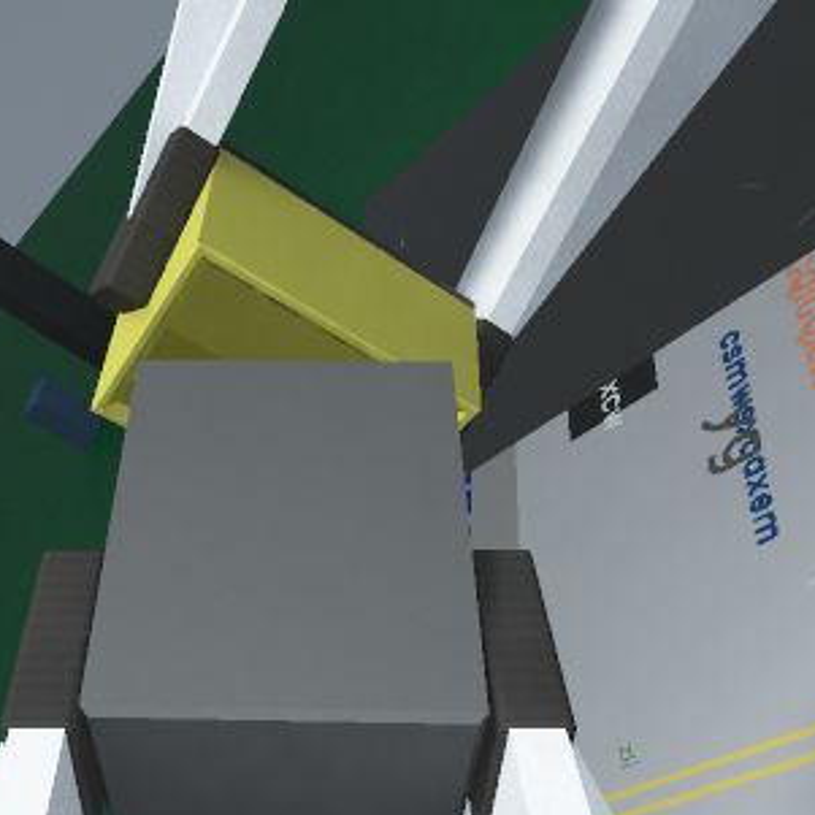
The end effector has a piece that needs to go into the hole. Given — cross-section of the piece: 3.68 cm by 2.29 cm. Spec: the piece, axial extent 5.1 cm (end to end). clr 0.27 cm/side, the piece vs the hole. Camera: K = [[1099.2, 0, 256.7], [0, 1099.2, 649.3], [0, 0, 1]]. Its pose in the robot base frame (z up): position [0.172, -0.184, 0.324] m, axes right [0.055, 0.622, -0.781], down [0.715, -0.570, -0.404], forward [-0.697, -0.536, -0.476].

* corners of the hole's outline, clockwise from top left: (206, 270), (452, 416), (343, 526), (115, 407)

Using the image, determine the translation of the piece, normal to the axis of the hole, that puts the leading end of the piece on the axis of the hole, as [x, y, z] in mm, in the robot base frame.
[-1.8, -14.1, -7.4]
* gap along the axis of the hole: 2.3 cm
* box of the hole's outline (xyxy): [115, 270, 452, 526]
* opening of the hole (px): (281, 411)

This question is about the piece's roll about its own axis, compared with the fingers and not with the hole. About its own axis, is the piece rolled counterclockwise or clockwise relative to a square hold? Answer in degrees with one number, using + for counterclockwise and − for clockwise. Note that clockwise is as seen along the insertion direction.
0

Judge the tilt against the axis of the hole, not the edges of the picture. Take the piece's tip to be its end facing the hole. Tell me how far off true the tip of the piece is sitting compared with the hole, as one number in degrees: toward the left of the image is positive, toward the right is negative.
3°

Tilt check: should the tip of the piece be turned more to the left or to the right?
right
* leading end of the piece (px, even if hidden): (294, 431)
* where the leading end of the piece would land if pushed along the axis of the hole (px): (306, 322)

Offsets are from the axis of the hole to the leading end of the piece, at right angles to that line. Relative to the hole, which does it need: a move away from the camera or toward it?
away

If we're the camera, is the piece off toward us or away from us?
toward us

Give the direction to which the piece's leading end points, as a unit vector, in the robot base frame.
[-0.99, 0.15, 0.00]

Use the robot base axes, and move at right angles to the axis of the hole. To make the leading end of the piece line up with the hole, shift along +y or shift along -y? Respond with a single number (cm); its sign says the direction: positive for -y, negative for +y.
1.4

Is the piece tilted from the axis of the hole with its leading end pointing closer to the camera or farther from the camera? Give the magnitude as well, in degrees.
closer, 1°

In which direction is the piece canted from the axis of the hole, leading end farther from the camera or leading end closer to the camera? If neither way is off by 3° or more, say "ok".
ok

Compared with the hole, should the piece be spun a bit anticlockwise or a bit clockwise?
clockwise

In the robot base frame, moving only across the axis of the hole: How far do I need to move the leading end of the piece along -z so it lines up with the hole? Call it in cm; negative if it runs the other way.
0.7
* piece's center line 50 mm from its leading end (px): (283, 772)
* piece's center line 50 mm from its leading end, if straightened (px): (258, 763)
